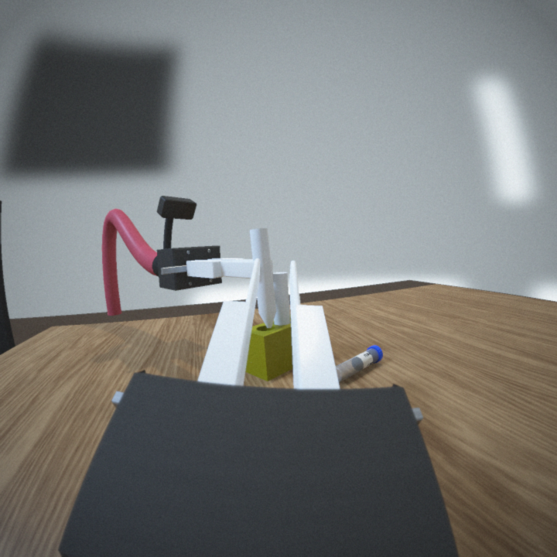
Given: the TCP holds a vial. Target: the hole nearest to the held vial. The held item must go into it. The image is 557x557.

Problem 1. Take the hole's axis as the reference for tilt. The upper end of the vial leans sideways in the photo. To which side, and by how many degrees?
Left, 2°
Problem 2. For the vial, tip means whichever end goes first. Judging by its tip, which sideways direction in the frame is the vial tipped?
Right
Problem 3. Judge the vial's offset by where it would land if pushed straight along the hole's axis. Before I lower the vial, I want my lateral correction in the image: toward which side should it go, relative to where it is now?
The left.
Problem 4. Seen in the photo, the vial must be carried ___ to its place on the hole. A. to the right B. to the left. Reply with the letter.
B
